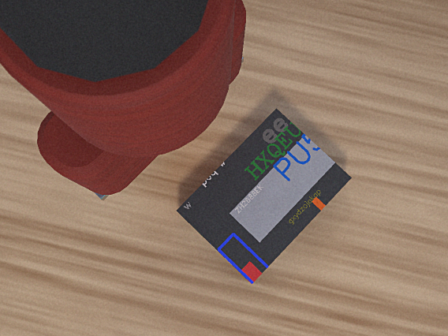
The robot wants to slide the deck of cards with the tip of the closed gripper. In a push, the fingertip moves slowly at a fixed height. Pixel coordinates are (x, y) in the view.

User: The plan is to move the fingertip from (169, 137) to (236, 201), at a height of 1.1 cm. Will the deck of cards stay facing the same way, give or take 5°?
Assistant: No.
